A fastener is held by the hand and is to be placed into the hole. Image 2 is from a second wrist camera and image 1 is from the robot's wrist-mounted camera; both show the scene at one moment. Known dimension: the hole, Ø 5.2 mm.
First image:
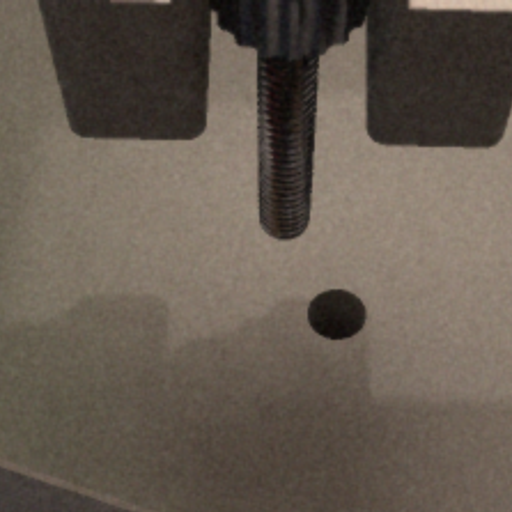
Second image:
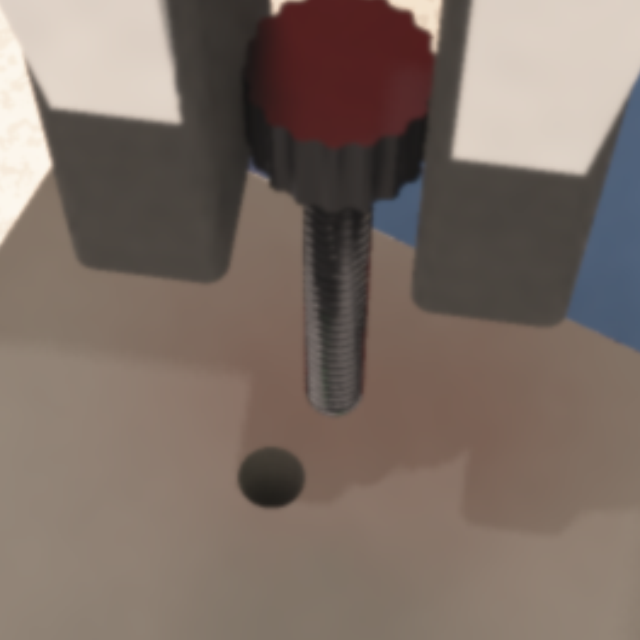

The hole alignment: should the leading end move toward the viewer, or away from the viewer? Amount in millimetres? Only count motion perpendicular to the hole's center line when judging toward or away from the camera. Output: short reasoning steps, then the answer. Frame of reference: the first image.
The first image: leading end at (284, 219), hole at (336, 314)
The second image: leading end at (334, 392), hole at (271, 477)
Let g be the gap along the axis, d the offset away from the first image's camera, and s the offset to the right in the first image
s ≈ -4.6 mm
In the first image it looks 6.7 mm out along the axis: 0.57 g + 0.82 d + 0.03 s = 6.7
In the second image it looks 5.3 mm out along the axis: 0.47 g - 0.86 d + 0.21 s = 5.3
Solving: g = 12.6 mm, d = -0.4 mm
Answer: 0.4 mm away

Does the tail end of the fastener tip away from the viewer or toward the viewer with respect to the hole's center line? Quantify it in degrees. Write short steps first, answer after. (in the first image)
If it were straight, the fastener would be seen about 39° from end-on
It's seen about 35° from end-on
Its tail end leans 39 - 35 = 4° toward the viewer, so its leading end points away from the viewer
Answer: 4 degrees toward

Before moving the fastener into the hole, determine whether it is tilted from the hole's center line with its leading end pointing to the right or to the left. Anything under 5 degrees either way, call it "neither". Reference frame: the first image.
neither
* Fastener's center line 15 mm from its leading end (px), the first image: (287, 74)
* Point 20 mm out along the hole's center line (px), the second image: (261, 319)
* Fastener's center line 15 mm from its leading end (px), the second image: (337, 228)
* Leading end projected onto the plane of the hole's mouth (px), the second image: (331, 483)
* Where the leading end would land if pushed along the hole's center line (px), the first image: (284, 315)
